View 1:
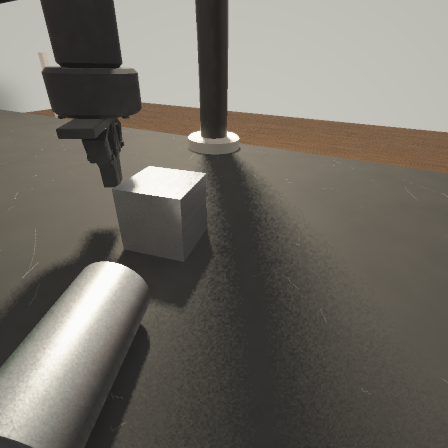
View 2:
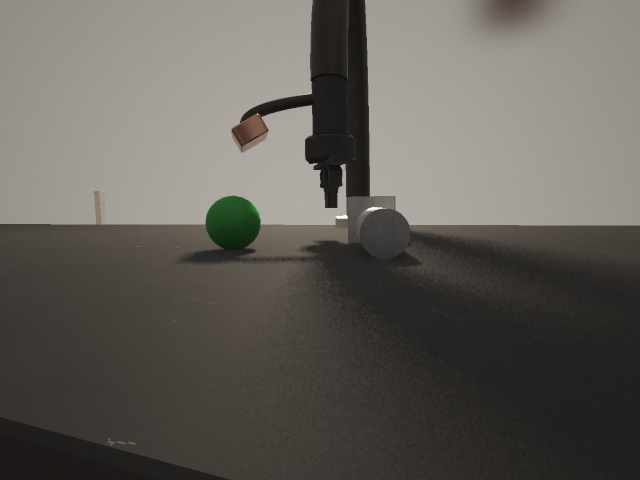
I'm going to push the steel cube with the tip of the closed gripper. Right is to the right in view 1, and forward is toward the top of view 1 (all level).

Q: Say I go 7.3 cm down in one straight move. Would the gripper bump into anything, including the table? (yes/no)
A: yes
